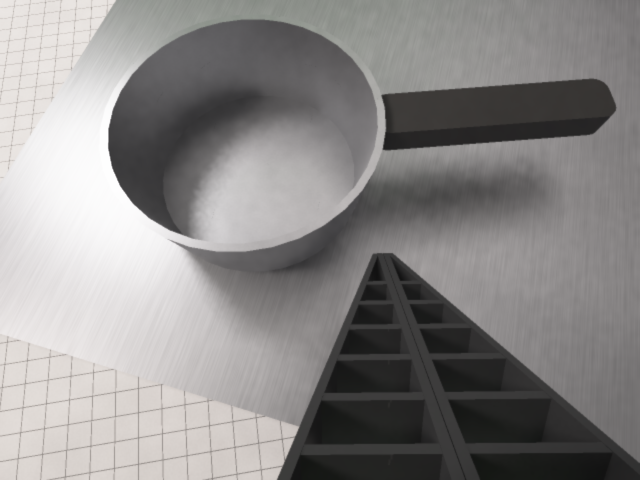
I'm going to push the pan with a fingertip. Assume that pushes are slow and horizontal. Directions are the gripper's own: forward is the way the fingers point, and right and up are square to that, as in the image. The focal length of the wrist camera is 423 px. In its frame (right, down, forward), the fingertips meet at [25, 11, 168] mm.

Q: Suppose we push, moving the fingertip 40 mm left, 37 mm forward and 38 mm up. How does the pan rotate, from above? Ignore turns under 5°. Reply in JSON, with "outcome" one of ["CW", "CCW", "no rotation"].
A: {"outcome": "no rotation"}

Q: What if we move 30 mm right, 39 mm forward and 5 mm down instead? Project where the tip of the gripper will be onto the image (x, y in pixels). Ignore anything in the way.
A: [433, 240]

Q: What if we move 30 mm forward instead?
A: [373, 239]

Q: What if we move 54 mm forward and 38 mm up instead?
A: [370, 146]
